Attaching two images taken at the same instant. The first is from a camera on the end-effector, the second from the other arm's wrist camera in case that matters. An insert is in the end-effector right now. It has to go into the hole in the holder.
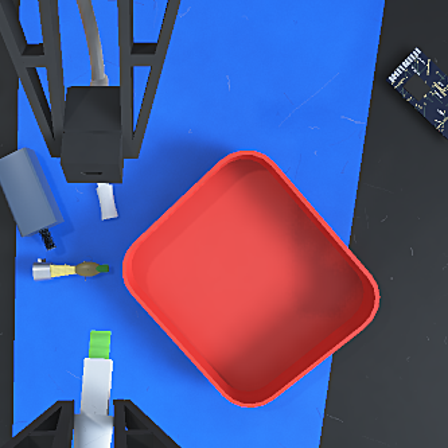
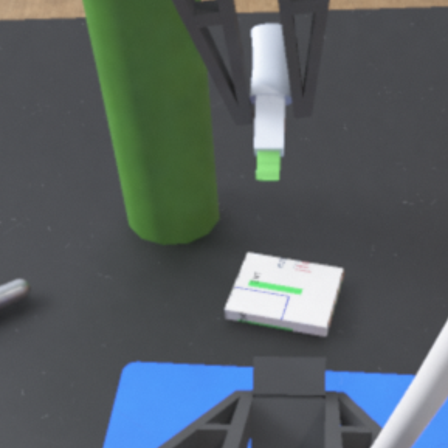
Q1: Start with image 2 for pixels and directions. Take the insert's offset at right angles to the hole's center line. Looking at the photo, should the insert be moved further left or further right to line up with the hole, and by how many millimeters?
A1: Further right, 7 mm
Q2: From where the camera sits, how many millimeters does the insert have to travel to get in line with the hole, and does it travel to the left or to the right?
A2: 7 mm, to the right
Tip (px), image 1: (100, 331)
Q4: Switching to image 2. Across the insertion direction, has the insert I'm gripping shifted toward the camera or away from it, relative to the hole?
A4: It has shifted toward the camera.
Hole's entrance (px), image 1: (91, 173)
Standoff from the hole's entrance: 4.7 cm
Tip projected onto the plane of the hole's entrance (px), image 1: (113, 168)
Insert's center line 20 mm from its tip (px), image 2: (270, 111)
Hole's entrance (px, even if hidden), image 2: (290, 364)
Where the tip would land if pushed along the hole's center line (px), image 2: (261, 360)
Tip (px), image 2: (267, 180)
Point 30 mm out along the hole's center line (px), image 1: (83, 273)
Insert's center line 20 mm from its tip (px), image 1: (95, 403)
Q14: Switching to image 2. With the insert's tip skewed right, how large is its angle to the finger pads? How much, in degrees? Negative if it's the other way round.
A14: -5.1
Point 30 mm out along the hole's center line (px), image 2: (293, 249)
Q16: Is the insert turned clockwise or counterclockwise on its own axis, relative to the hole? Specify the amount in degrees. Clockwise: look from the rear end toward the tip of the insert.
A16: Hard to tell from this view: somewhere between 22.0 degrees clockwise and 10.0 degrees counterclockwise. I'd look again from closer, or from another side.
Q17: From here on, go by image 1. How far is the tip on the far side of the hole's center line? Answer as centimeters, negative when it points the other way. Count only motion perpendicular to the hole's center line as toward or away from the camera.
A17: -0.4
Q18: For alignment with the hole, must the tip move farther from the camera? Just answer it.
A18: Yes
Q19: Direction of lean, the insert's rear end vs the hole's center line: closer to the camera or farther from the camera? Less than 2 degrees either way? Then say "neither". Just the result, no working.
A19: neither
